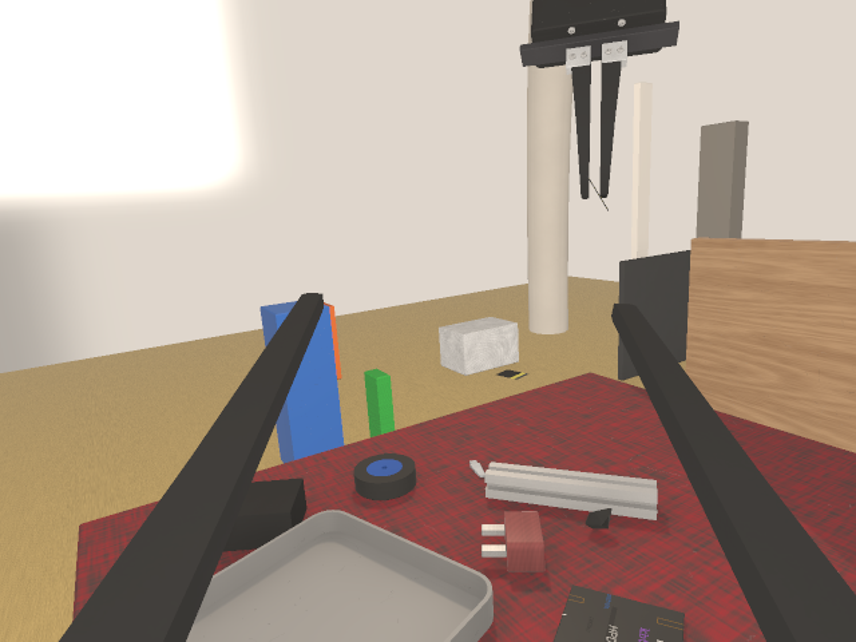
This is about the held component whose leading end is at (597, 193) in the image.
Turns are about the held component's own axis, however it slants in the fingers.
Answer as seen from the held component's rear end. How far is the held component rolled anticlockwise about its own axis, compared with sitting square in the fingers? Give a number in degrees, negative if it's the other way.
-30

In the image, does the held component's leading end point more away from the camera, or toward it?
toward

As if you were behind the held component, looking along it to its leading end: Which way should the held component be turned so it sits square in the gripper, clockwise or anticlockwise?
anticlockwise

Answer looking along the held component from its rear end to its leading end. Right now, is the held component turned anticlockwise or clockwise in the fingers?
clockwise

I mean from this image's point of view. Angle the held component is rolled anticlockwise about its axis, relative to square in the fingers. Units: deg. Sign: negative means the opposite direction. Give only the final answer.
30
